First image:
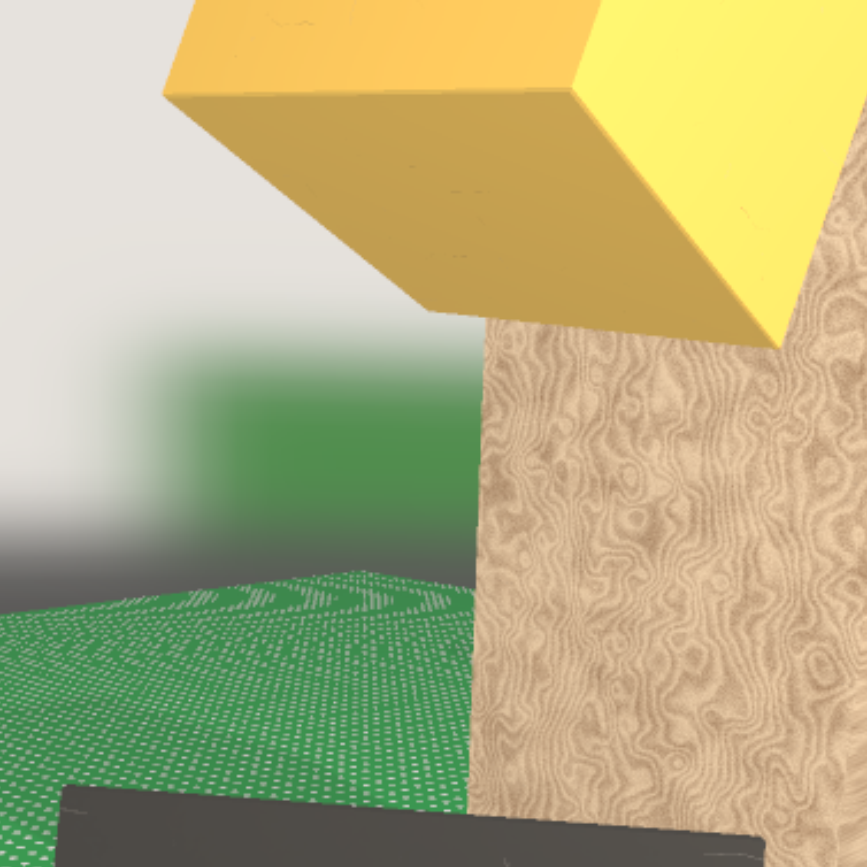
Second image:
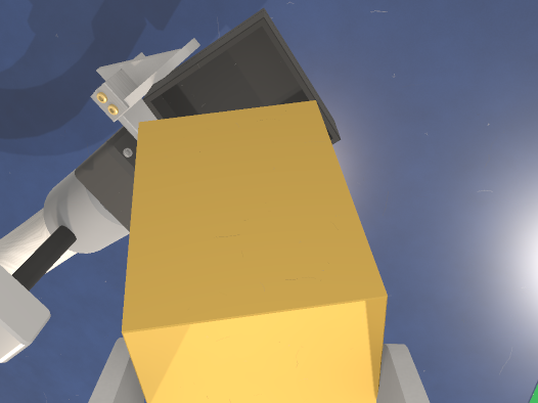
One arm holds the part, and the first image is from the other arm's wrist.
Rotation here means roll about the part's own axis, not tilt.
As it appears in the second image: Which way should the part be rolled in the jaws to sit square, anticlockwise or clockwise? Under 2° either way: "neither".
clockwise
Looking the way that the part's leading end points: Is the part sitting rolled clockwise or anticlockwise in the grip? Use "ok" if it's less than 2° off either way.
anticlockwise
